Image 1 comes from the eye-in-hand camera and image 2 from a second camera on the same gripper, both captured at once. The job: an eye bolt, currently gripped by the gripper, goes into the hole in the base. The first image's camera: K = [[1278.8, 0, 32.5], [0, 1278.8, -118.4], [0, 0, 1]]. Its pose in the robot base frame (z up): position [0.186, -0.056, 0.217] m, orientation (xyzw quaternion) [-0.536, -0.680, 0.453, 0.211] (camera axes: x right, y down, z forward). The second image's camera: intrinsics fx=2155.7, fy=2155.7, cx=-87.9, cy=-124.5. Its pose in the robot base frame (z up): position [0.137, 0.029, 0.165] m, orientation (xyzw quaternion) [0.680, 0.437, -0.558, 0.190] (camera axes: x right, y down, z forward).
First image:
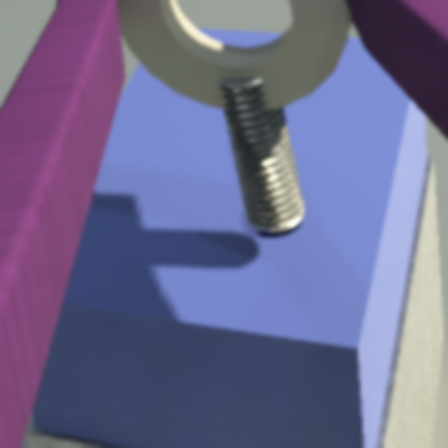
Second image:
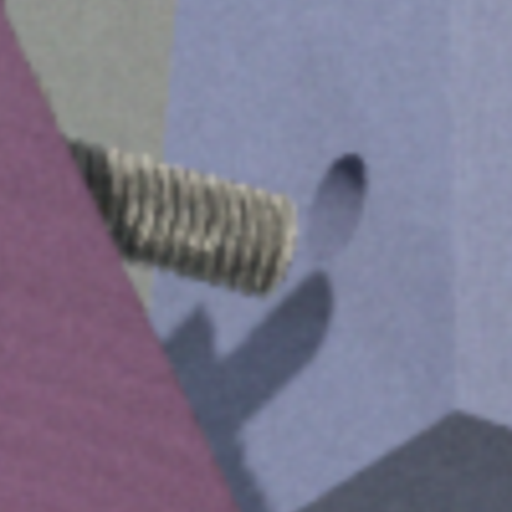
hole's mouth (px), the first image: (270, 218)
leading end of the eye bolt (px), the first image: (275, 214)
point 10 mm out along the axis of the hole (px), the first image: (265, 159)
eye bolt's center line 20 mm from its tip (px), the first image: (249, 89)
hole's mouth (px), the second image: (335, 208)
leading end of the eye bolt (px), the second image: (276, 248)
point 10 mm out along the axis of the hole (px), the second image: (219, 166)
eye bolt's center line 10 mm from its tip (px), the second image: (148, 213)
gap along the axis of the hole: 6.4 mm
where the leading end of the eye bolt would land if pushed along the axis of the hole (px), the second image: (353, 275)
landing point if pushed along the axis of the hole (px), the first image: (279, 252)

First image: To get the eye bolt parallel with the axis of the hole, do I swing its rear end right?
yes

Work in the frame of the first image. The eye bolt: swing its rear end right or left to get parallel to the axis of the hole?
right

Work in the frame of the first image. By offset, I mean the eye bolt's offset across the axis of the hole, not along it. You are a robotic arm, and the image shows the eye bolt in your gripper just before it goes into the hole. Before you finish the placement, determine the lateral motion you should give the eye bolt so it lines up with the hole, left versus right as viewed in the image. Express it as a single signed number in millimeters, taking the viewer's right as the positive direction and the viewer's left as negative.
-0.7 mm

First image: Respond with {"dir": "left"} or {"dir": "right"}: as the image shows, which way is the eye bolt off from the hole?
{"dir": "right"}

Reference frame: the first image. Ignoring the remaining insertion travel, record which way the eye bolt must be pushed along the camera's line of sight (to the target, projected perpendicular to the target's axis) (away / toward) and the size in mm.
Away, 7.5 mm

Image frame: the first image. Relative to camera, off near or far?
Near
